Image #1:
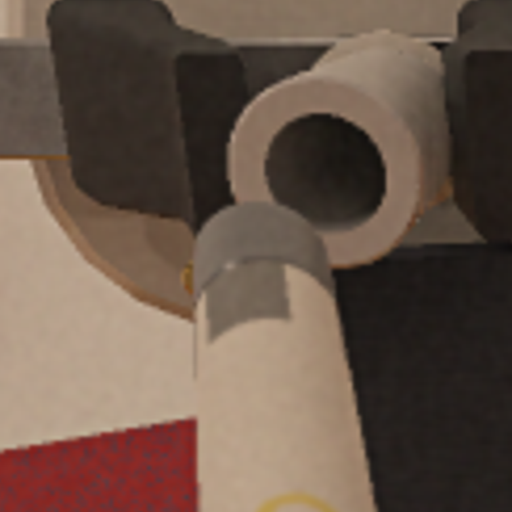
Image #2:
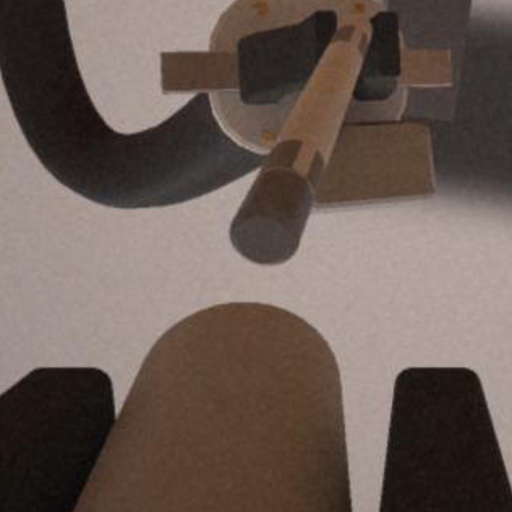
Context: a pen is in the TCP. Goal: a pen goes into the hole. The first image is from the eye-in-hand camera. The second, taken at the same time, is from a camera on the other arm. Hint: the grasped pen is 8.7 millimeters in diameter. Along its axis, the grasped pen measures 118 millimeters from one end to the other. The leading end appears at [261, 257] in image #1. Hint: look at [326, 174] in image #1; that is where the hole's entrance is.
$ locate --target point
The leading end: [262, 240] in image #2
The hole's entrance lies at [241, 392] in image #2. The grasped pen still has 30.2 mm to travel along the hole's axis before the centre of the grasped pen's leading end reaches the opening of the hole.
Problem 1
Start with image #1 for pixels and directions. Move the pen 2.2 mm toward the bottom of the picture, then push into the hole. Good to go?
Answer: Not yet. That move goes the wrong way. Swing the pen's tail end 10° to the left and 12° toward the top of the picture, pivoting on its leading end. Move the pen 2.2 mm toward the top of the picture. Then slide it straight in.
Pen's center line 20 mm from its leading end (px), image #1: [274, 380]
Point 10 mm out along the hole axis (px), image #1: [307, 188]
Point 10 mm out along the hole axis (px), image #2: [251, 334]
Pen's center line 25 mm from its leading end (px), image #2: [300, 154]
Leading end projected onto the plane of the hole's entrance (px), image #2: [237, 367]
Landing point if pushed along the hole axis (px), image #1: [327, 200]
